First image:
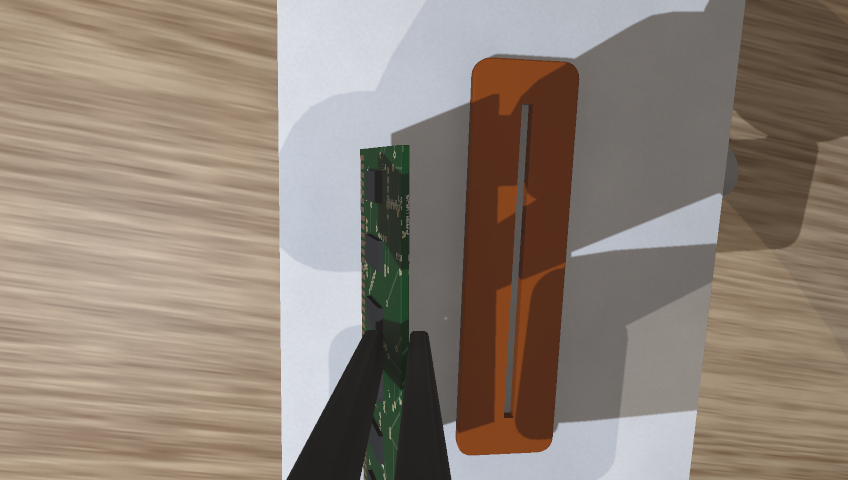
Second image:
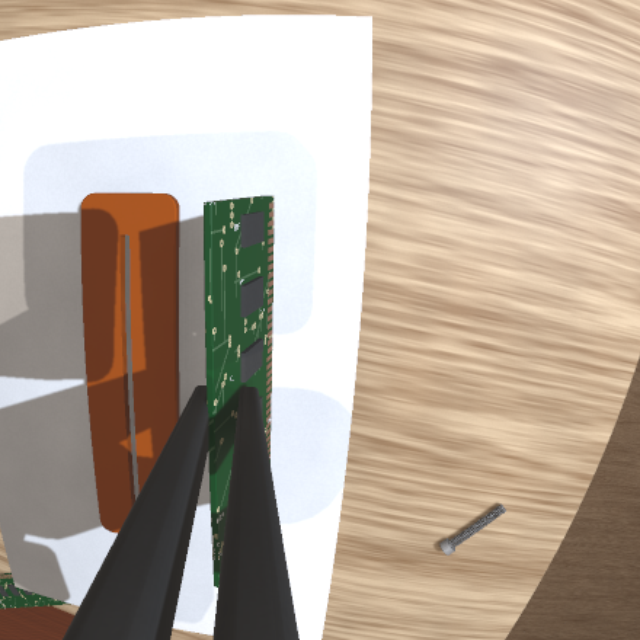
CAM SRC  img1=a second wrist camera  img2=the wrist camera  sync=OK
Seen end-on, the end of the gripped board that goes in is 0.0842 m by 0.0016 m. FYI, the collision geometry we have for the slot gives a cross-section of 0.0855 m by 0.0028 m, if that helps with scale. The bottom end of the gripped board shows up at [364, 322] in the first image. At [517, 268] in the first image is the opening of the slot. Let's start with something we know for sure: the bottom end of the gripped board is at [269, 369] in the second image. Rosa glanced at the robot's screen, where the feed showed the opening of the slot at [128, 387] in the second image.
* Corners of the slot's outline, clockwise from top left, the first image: [521, 106], [532, 107], [513, 414], [503, 415]
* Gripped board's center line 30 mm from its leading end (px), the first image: [398, 367]
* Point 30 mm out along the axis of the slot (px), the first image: [561, 299]
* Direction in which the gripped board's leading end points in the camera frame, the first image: [-0.32, -0.13, 0.94]
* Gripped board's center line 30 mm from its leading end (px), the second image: [219, 419]
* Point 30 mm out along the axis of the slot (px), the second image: [81, 432]
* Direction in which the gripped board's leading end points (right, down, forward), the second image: [0.35, -0.20, 0.92]
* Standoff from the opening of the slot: 7.5 mm
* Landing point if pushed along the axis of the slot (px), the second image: [273, 359]
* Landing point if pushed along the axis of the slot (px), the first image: [364, 313]

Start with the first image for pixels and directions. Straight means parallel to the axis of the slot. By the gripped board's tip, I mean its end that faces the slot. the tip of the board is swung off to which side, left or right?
left

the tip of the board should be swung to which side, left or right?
right

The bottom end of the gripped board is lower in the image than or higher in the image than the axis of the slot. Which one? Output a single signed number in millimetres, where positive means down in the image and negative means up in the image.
+10.8

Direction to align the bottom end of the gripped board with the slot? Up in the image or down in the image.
Up

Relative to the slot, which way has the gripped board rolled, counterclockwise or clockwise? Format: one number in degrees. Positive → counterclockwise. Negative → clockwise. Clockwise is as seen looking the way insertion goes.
+1

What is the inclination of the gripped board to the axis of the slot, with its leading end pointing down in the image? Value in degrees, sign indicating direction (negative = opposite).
+1

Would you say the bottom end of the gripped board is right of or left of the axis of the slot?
Left
